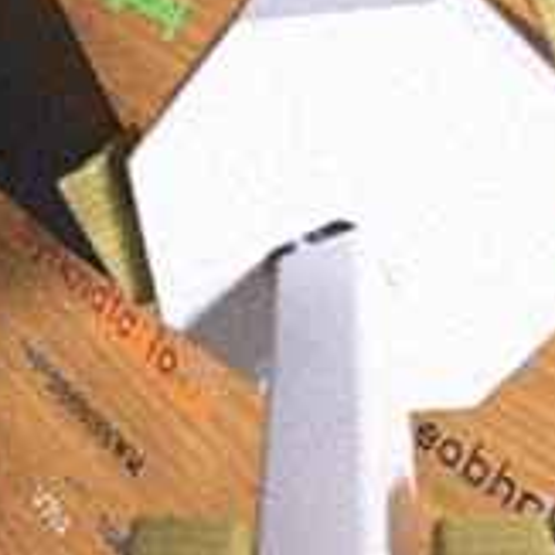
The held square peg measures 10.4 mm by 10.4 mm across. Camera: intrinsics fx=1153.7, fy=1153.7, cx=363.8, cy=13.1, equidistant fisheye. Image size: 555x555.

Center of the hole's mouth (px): [328, 278]
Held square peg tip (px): [336, 282]
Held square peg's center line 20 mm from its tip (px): [337, 386]
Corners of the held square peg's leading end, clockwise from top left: [272, 261], [361, 225], [400, 302], [313, 336]
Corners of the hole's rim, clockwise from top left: [255, 257], [348, 214], [400, 298], [309, 337]
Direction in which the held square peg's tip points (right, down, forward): [-0.02, -0.27, 0.96]
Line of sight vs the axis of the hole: 31°
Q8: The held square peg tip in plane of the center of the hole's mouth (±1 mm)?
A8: No
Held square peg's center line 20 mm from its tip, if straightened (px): [318, 390]
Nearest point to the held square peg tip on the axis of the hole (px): [325, 294]
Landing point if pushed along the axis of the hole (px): [339, 266]
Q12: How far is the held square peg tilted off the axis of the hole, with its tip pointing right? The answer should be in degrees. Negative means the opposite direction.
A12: -5
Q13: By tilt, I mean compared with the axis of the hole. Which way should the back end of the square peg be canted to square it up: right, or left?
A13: It should be canted left.
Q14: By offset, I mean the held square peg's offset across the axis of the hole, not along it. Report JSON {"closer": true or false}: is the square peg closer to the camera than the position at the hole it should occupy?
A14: {"closer": true}
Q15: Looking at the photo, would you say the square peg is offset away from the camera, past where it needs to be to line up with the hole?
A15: No
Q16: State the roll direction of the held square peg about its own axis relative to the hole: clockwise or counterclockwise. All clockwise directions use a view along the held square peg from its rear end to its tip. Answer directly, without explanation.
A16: Clockwise
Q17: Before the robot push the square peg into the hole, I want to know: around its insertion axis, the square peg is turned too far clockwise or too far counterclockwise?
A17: Too far clockwise
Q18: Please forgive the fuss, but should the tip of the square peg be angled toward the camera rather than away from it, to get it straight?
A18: Yes
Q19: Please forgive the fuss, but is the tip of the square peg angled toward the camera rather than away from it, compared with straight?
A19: No
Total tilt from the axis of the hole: 5°
